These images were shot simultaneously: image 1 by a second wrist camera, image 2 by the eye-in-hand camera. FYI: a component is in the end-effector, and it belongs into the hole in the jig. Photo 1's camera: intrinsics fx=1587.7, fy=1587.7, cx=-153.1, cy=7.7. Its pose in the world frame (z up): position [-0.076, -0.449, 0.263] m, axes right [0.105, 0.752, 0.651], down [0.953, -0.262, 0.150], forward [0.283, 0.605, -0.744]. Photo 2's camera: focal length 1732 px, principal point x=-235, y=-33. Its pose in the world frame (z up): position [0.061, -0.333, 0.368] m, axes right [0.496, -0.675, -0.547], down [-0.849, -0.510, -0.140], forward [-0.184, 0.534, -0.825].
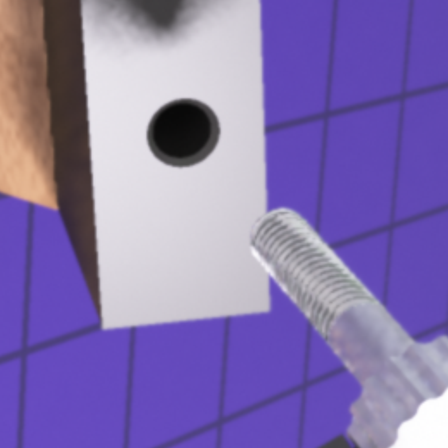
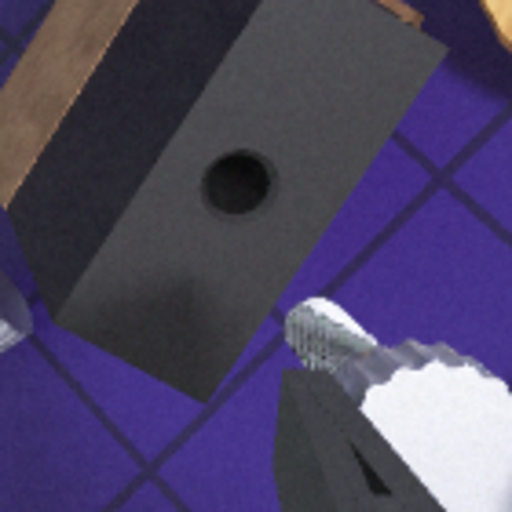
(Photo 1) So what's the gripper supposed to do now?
Swing the component's back end 9° to the left and 5° toward the top of the picture, pivoting on its tip. Move the component 2 mm to the left and 3 mm toward the bottom of the picture. Then push it straight in.
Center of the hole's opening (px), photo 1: x=183, y=133
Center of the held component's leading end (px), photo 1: x=276, y=233
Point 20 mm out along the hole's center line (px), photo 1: x=214, y=181
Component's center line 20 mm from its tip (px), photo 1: x=346, y=315
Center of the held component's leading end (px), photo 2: x=315, y=328
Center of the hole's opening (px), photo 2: x=239, y=187
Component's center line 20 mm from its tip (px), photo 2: x=360, y=376
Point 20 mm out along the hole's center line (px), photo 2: x=279, y=236
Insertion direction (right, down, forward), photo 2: [-0.01, -0.22, 0.98]
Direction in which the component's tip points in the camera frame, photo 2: [0.07, -0.06, 1.00]
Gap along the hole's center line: 46 mm
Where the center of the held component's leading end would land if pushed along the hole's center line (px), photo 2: x=217, y=199
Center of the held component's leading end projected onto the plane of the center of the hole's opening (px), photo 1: x=194, y=112

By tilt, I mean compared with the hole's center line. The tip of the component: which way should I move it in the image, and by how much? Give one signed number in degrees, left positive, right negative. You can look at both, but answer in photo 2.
4°

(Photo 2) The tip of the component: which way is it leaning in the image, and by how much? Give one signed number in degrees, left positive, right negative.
-4°
